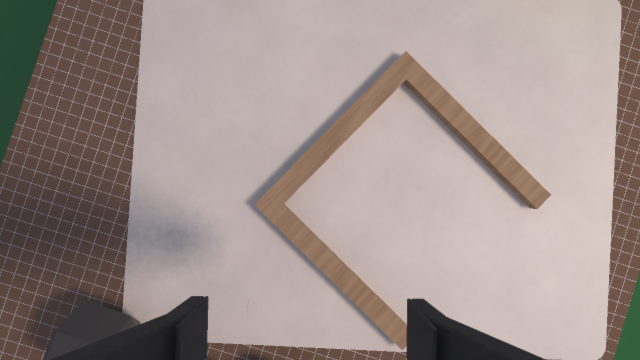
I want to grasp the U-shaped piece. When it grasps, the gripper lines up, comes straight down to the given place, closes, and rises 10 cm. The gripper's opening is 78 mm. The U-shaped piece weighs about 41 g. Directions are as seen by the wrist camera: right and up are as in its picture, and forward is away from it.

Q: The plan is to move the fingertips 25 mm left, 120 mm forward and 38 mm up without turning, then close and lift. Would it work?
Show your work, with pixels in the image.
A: Open fingertips: [224, 206] and [332, 208]
Their height above the table: 19 mm
Way in: clear.
Between the pads: nothing. They close 9 mm short of it.
Answer: No

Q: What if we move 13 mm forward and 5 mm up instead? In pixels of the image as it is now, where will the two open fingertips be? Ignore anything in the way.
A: [217, 302] and [399, 304]

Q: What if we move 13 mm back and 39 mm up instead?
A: [196, 230] and [415, 233]

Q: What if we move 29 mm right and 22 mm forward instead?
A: [287, 306] and [458, 308]
